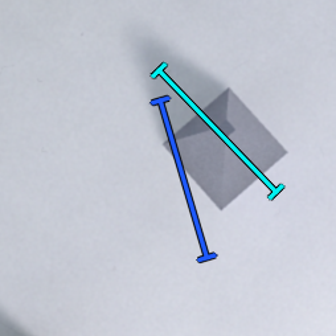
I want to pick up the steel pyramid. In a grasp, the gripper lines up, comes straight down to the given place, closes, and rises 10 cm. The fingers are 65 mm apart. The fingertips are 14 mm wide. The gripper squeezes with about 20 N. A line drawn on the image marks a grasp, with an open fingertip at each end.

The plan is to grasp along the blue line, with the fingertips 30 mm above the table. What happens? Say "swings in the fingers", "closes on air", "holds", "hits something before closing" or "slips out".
closes on air
